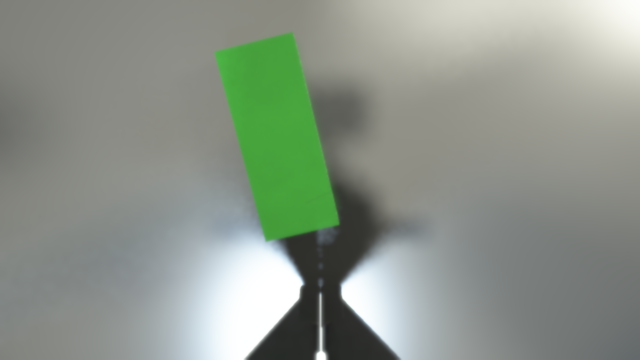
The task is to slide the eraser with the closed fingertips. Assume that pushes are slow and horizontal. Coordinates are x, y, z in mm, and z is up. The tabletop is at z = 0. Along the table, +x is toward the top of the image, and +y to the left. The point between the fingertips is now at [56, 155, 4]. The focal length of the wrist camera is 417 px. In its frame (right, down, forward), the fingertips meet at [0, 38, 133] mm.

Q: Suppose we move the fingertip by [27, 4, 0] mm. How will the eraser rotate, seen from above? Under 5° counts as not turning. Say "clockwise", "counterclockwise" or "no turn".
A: no turn
